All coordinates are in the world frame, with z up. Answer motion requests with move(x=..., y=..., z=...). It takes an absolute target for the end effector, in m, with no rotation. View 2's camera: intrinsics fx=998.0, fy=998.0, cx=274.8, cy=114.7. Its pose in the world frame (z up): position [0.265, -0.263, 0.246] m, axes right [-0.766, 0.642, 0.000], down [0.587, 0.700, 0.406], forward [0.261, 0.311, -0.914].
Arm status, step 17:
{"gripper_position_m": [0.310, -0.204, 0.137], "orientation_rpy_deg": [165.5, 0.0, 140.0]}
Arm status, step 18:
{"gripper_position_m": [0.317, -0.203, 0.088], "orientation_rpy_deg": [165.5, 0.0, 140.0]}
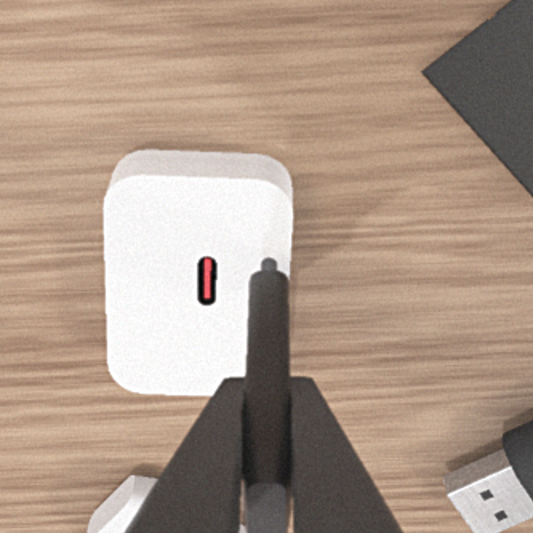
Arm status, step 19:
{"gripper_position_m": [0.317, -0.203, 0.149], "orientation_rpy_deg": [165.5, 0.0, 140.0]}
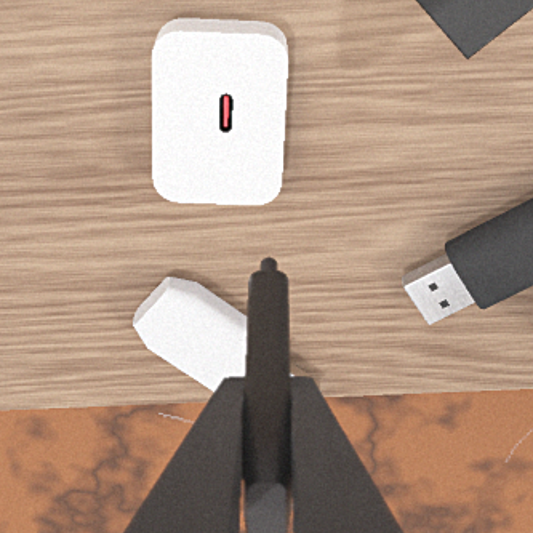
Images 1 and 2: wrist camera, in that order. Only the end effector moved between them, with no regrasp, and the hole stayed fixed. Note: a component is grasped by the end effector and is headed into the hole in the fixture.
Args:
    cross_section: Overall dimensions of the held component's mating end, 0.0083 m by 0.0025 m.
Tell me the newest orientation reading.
[165.5, 0.0, 140.0]
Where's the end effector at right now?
[0.317, -0.203, 0.149]
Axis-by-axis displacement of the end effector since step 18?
[0.000, 0.000, 0.061]
